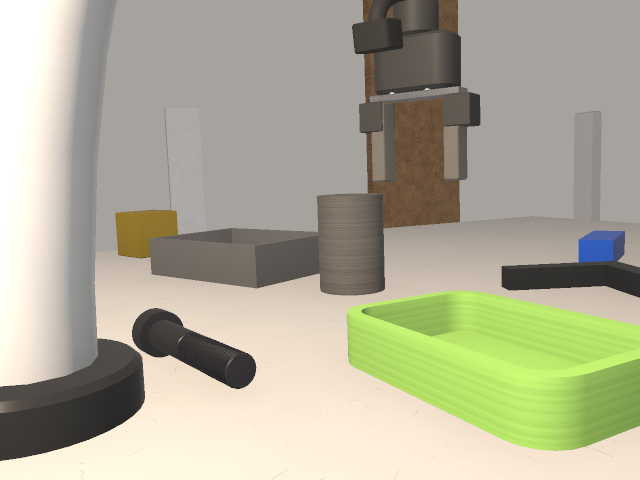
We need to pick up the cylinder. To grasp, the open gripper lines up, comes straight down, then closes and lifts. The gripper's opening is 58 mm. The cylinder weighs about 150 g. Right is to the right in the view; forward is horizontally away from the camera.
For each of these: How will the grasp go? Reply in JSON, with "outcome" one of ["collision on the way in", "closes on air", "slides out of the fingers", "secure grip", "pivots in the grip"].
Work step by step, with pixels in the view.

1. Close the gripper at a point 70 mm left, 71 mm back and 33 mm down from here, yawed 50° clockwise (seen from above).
Open fingertips: (342, 223) and (352, 230)
Their height above the table: 51 mm
Way in: clear.
The fingers overlap it by 26 mm from their tips.
Width at the pads: 52 mm
Once gripped, the pads press on it head-on.
Weight: about 150 g
Center of mass: (351, 242), 3 mm horizontally from the middle of where it's gripped
The pads can hold that.
Answer: {"outcome": "secure grip"}
